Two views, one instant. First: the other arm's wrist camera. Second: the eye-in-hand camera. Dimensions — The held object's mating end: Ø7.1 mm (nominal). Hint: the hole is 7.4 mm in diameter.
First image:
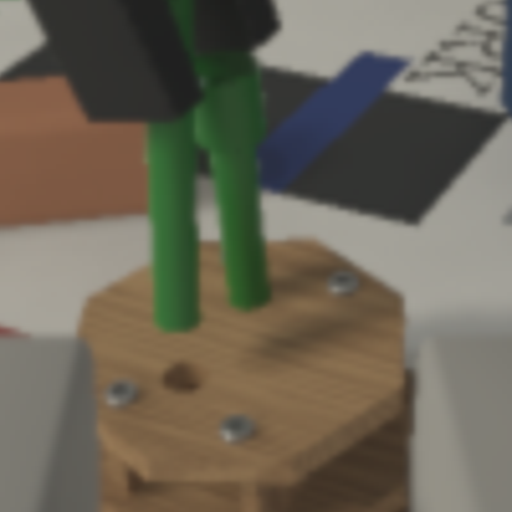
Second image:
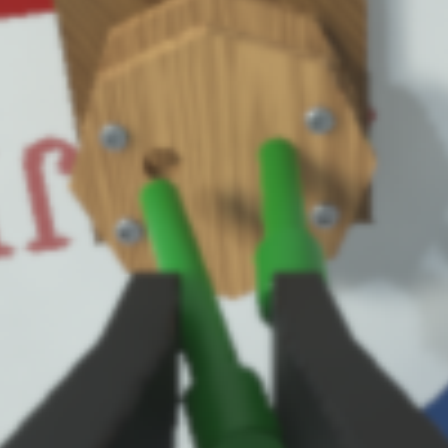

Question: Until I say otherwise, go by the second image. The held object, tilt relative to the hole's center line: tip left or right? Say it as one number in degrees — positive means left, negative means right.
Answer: +11
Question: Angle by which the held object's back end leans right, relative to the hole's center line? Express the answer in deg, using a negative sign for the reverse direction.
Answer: +11
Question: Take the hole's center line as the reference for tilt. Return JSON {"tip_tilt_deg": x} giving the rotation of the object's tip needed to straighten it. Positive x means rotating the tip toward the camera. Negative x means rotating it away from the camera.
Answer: {"tip_tilt_deg": 4}
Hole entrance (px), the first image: (185, 376)
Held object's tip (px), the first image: (177, 321)
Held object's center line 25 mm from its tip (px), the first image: (172, 170)
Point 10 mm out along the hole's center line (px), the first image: (178, 327)
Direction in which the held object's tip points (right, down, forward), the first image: [0.01, 0.88, 0.47]
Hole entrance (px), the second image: (162, 164)
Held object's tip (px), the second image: (159, 197)
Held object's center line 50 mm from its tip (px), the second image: (218, 381)
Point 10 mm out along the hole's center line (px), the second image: (159, 193)
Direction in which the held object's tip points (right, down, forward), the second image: [-0.21, -0.39, 0.90]
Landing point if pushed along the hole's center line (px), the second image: (162, 164)
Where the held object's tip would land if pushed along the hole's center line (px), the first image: (186, 376)
